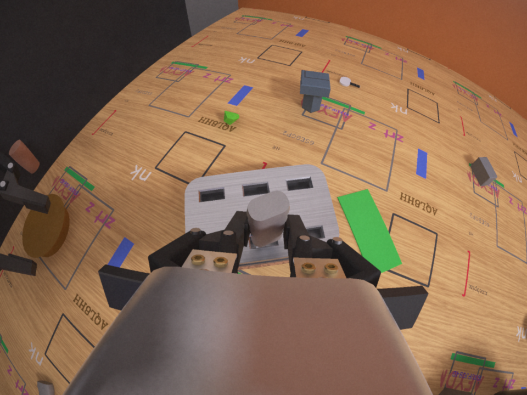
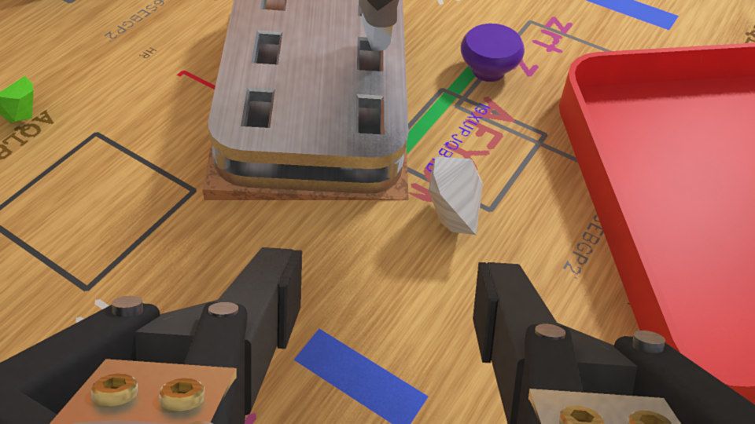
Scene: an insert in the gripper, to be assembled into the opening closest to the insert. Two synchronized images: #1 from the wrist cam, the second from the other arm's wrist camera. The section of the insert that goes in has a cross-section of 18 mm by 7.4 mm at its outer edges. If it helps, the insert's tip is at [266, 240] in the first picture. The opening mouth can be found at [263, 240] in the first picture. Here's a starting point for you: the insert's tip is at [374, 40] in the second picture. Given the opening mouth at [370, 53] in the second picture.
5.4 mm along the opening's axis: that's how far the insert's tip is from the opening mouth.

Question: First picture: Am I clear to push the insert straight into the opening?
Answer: No. Roll the insert 15 degrees clockwise, as seen from its tail end. Shift the insert 0.0022 m left and 0.0011 m up in the image. Then push it straight in.
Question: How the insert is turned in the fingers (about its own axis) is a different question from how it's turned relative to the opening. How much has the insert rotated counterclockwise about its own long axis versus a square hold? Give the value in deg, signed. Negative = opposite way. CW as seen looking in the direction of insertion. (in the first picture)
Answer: +27
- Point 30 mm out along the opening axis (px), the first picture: [263, 228]
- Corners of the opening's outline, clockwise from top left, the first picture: [249, 236], [275, 232], [277, 244], [250, 247]
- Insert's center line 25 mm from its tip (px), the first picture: [266, 230]
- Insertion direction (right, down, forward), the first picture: [-0.01, 0.41, 0.91]
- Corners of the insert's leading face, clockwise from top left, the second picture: [364, 31], [377, 30], [385, 50], [372, 51]
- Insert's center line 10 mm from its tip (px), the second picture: [376, 20]
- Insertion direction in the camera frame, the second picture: [-0.09, 0.61, 0.78]
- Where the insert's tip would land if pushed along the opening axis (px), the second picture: [373, 50]
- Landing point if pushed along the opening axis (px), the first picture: [266, 241]
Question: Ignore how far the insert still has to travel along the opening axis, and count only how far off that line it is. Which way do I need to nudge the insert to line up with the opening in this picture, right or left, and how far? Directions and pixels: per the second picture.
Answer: Left, 1.3 mm
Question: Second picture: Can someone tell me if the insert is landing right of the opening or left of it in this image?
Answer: It's landing right of it.
